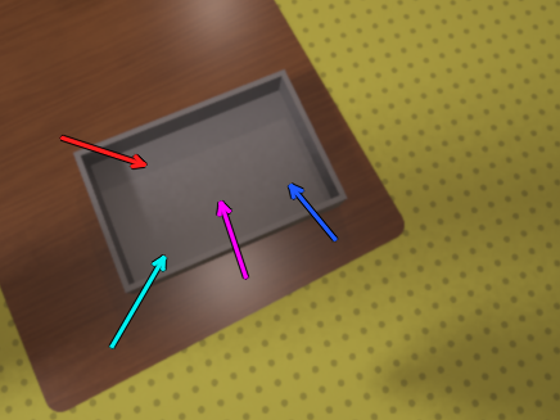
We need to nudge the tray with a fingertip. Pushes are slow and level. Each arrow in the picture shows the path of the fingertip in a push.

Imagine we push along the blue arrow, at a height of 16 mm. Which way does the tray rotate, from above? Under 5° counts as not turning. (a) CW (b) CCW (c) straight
b
